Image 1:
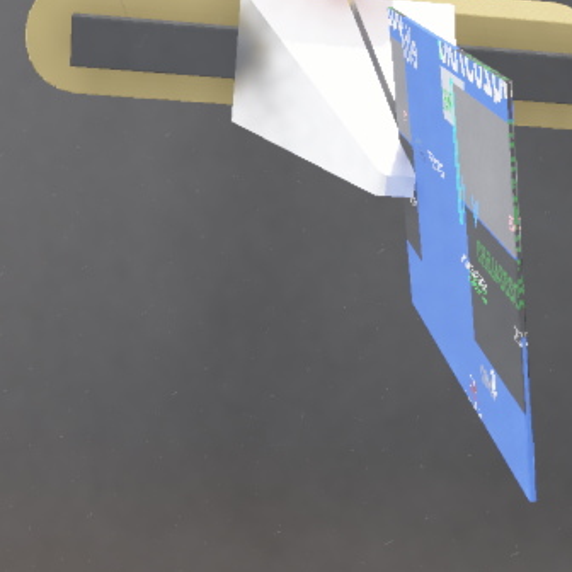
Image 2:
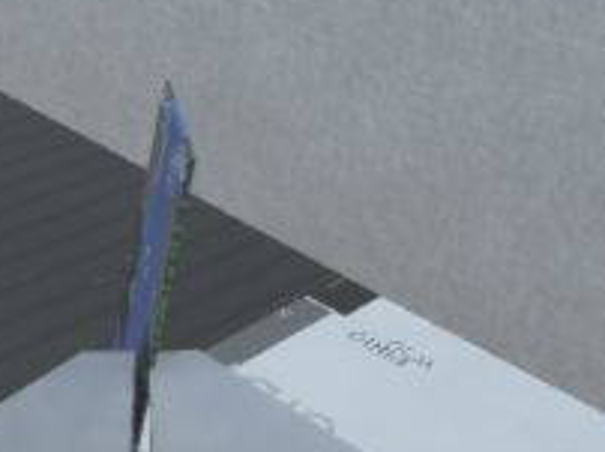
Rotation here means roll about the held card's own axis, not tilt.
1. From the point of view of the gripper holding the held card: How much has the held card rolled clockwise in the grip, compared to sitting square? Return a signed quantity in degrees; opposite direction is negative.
10.6
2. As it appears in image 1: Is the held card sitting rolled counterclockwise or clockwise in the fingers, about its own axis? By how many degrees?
10.6 deg counterclockwise
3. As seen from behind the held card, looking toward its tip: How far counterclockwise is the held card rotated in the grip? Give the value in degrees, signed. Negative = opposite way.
-10.6
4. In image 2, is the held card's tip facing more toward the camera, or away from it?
away
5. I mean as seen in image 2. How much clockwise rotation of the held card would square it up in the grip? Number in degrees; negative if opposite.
-10.6
